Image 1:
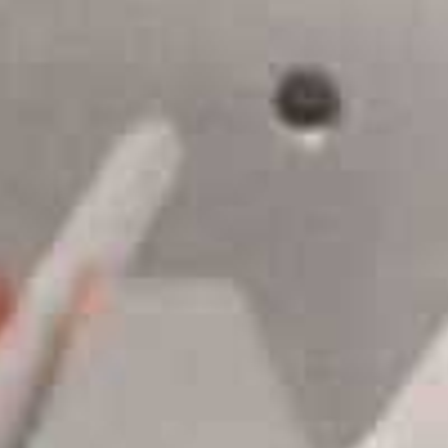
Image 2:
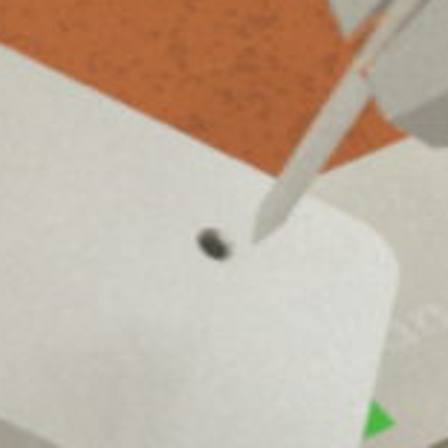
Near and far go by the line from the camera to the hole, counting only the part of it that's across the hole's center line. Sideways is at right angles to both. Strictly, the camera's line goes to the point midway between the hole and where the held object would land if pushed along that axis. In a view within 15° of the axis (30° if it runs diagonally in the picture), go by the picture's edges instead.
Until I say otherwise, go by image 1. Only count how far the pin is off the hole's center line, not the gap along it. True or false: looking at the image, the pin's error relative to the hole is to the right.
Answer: False
